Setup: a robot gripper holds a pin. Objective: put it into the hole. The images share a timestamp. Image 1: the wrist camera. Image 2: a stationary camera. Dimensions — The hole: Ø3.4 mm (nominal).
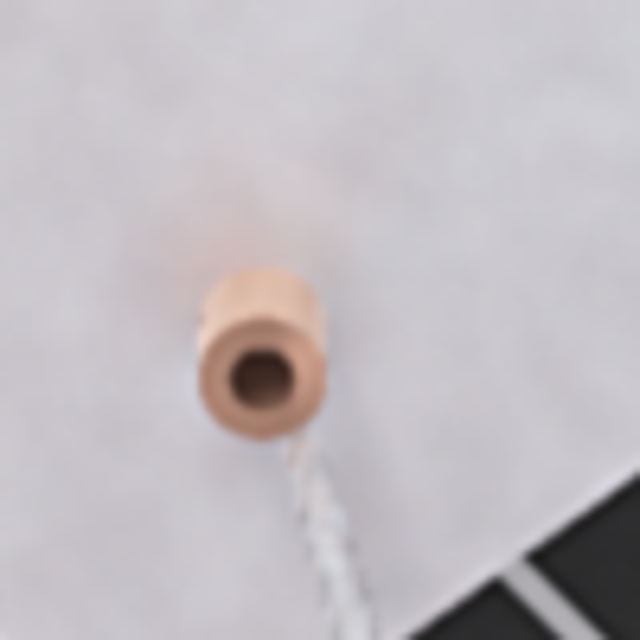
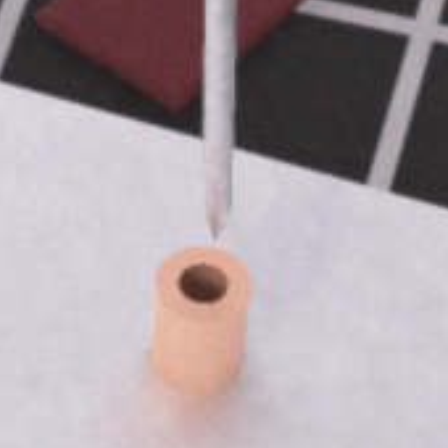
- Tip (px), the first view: [298, 429]
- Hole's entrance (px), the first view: [262, 379]
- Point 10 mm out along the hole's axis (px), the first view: [261, 453]
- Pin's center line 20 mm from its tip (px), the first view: [342, 590]
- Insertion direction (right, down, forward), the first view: [-0.09, -0.31, 0.95]
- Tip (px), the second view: [215, 238]
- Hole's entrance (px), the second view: [203, 283]
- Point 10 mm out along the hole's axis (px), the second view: [213, 184]
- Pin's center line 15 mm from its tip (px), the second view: [219, 72]
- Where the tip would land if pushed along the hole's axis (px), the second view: [214, 253]
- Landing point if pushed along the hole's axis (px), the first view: [298, 418]
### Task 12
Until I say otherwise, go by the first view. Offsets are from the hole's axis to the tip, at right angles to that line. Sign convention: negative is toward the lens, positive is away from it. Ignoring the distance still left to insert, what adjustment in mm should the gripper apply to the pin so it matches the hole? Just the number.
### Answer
-2.1
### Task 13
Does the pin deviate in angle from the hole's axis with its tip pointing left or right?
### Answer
Left
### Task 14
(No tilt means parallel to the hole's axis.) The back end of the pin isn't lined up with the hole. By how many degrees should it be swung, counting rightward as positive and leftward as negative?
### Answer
-5°
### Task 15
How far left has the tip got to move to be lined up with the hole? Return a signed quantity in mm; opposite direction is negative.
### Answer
1.8
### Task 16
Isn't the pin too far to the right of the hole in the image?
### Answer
Yes
